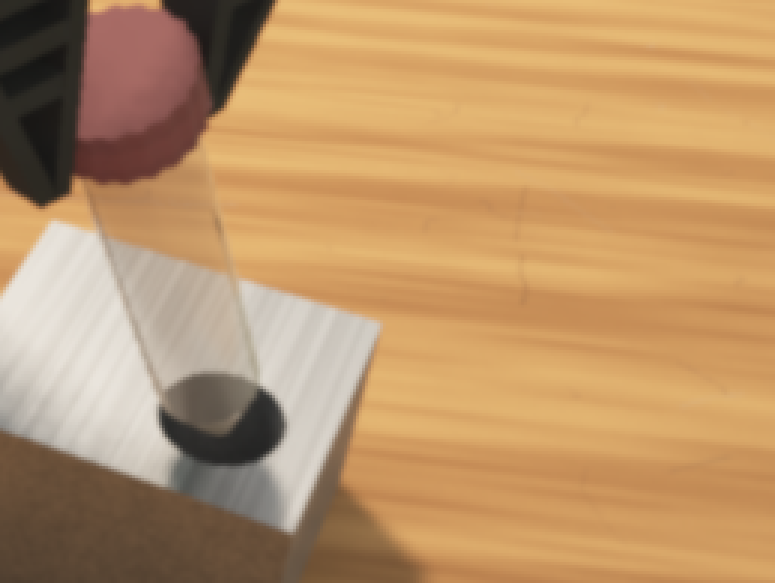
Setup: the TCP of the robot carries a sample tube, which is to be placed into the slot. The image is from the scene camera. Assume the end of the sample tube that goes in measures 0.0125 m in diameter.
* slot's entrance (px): [221, 418]
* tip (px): [220, 423]
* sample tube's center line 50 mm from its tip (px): [145, 177]
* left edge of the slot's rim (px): [157, 406]
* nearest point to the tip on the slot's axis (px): [222, 414]
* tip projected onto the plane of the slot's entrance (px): [219, 427]

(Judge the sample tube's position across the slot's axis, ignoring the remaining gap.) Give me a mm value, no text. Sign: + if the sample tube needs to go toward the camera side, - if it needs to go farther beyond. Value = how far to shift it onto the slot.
-1.5

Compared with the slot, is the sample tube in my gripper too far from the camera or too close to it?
It's too close to the camera.

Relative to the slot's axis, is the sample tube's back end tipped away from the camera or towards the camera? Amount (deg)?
towards, 16.4°

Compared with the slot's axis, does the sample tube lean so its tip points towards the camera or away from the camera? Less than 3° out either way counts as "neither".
away

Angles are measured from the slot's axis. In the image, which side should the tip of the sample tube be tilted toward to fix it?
Left
